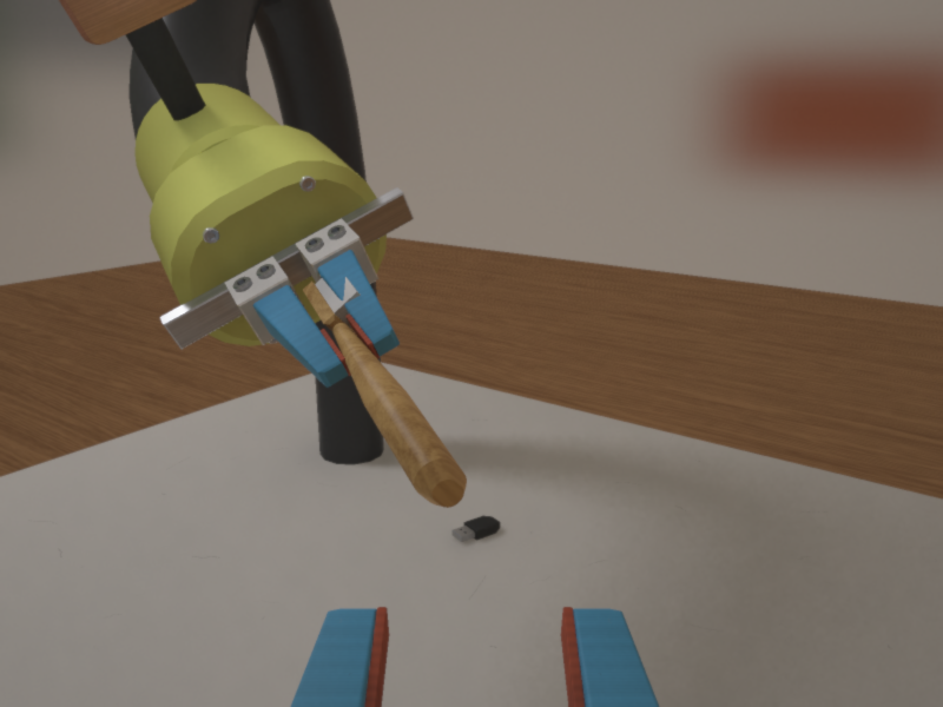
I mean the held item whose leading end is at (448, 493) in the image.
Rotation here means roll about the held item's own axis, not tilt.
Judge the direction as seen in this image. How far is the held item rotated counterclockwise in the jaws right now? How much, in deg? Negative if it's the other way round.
16.8
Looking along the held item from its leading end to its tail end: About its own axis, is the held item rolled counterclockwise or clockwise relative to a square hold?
counterclockwise
